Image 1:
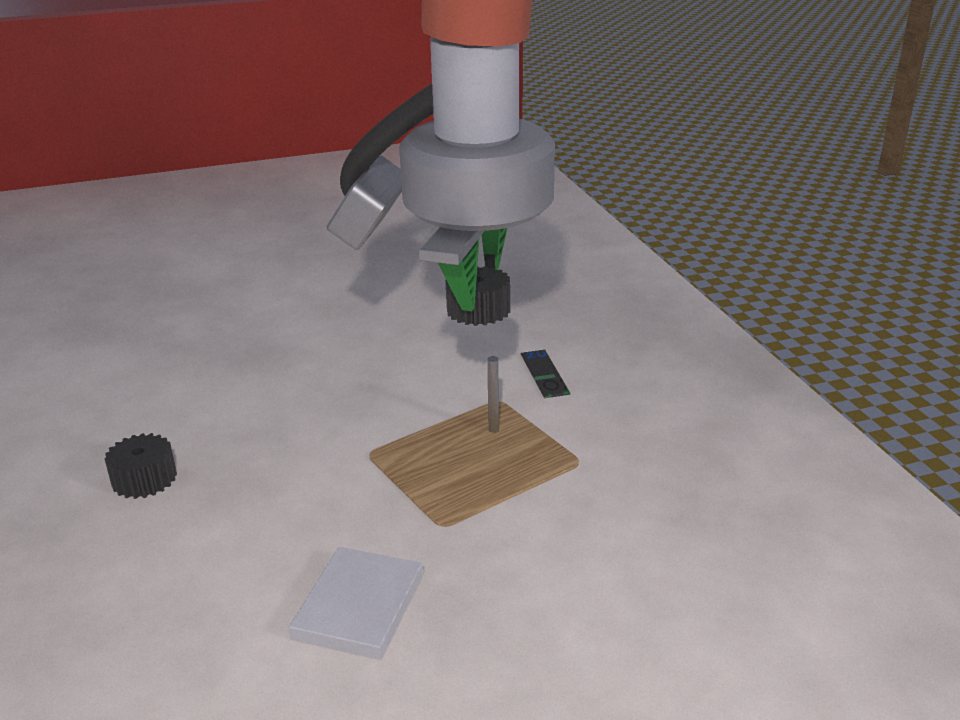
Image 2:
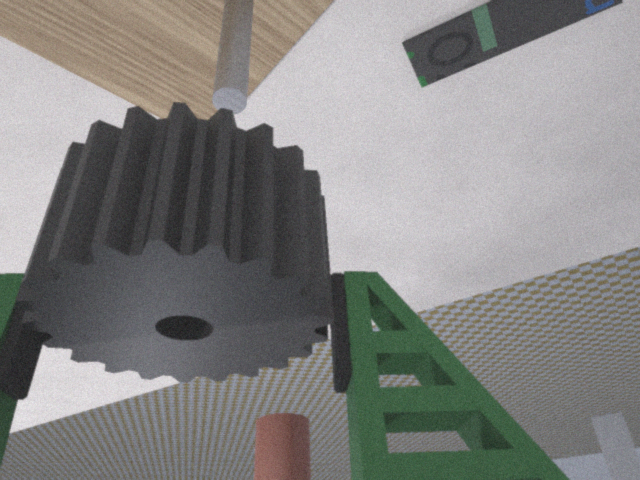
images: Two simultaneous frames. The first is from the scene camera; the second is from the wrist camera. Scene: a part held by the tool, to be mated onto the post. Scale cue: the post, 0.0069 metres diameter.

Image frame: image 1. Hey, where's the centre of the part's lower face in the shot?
(478, 310)

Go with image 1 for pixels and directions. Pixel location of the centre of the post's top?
(492, 358)

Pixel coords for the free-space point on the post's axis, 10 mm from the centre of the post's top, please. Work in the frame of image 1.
(492, 344)

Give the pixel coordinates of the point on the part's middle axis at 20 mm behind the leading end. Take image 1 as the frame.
(477, 280)

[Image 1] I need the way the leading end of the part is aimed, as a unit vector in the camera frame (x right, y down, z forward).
[0.03, 0.87, 0.50]

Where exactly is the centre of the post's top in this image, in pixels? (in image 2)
(229, 101)

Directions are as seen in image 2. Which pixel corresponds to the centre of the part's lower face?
(198, 204)

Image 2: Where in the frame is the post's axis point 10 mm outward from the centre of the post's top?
(226, 136)

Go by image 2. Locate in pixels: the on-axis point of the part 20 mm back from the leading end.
(185, 325)

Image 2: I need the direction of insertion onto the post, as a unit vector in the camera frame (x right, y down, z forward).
[-0.04, -0.82, 0.57]

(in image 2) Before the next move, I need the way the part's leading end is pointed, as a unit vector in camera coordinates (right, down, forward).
[-0.05, -0.81, 0.59]

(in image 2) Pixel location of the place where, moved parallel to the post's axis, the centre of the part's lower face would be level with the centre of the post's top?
(216, 68)

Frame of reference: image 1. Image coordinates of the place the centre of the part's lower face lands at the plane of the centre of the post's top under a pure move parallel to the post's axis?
(479, 358)

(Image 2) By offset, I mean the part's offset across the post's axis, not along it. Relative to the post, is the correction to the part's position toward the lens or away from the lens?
Away from the lens

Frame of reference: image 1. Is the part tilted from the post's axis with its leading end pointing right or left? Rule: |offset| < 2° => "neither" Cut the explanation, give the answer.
neither
